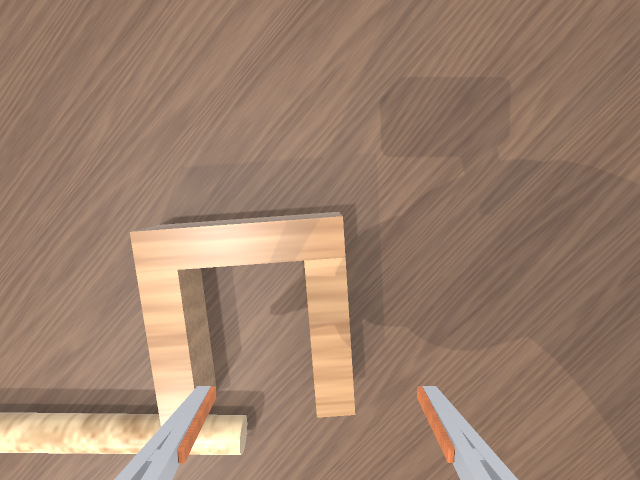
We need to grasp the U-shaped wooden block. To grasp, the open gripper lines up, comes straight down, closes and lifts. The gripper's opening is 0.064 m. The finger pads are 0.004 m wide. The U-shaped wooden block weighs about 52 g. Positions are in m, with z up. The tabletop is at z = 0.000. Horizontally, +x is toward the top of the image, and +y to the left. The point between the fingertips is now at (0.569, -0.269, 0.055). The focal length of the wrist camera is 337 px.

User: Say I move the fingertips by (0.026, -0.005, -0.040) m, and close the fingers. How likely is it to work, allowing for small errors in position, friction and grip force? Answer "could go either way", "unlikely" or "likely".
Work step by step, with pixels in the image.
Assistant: Open fingertips: (252, 279) and (402, 279)
Their height above the table: 0.015 m
Way in: clear.
The fingers overlap it by 0.010 m from their tips.
Width at the pads: 0.016 m
Once gripped, the pads press on it head-on.
Weight: about 52 g
Center of mass: (251, 299), 0.034 m horizontally from the middle of where it's gripped
The pads can hold that.
Answer: likely

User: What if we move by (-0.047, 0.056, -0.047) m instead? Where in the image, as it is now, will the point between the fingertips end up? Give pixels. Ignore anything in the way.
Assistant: (199, 423)

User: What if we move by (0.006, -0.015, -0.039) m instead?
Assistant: (350, 325)
